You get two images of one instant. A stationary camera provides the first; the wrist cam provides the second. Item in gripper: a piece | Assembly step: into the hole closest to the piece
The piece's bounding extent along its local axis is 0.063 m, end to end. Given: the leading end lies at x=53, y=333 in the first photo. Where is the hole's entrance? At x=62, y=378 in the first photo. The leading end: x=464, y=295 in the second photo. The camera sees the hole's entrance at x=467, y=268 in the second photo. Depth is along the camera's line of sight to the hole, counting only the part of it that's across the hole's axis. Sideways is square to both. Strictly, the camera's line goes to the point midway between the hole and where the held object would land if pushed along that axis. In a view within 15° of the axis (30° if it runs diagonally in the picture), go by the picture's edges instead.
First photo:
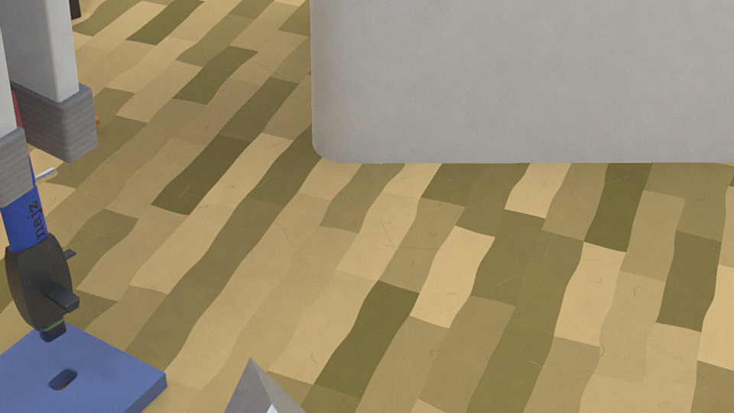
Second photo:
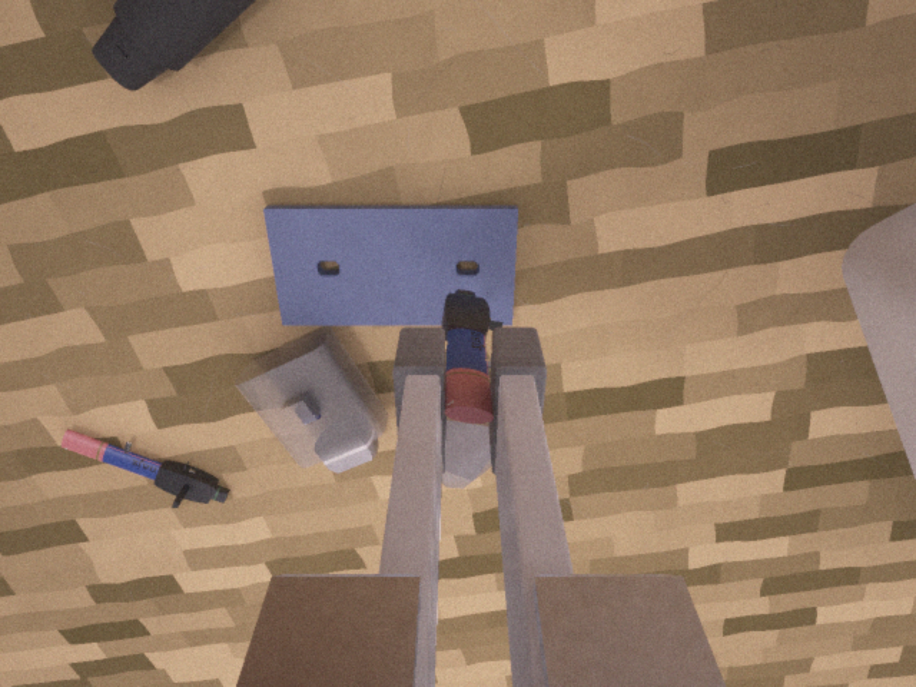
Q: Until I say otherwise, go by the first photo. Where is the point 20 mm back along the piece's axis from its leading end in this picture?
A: x=36, y=267
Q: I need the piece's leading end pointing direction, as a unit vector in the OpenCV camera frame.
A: [0.01, 0.81, 0.59]
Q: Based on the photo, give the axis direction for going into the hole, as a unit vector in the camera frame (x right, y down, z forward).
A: [-0.02, 0.80, 0.60]
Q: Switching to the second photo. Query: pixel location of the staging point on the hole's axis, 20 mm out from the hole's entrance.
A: x=468, y=293
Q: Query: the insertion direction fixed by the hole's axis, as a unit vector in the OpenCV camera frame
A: [0.00, -0.47, 0.88]
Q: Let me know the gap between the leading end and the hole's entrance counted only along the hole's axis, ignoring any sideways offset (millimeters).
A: 17.2
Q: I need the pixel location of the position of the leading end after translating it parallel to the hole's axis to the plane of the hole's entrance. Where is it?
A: x=464, y=274
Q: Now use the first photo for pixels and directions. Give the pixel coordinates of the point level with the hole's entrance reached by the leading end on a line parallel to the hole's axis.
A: x=65, y=384
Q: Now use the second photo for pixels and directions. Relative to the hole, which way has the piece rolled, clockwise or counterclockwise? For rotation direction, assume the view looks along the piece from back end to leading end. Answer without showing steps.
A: clockwise
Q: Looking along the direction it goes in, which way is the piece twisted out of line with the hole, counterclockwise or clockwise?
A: It's twisted 9° clockwise out of line.
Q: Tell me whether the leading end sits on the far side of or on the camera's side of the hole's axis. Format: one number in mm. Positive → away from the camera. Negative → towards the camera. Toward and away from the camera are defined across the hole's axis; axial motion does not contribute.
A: 2.0
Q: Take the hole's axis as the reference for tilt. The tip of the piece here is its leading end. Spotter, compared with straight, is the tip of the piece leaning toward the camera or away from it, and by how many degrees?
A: Away from the camera, 2°
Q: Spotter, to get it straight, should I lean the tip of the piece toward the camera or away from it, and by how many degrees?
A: Toward the camera, 2°
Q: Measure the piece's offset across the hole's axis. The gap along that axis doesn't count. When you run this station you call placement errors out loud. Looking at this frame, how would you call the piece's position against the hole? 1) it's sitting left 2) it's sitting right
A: 1
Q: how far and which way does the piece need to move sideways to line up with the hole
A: 1.1 mm right
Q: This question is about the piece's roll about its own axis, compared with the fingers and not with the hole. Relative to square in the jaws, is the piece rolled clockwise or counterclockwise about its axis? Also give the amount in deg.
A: 9° clockwise
